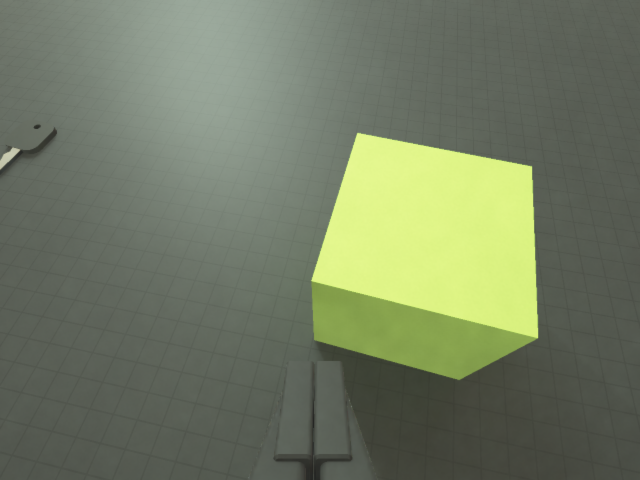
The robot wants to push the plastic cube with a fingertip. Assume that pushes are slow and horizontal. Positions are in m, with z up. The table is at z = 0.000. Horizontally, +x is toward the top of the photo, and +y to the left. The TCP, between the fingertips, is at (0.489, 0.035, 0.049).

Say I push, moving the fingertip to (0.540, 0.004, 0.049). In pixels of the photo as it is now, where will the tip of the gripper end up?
(405, 221)

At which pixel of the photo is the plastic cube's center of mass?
(410, 262)

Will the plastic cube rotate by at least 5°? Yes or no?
Yes
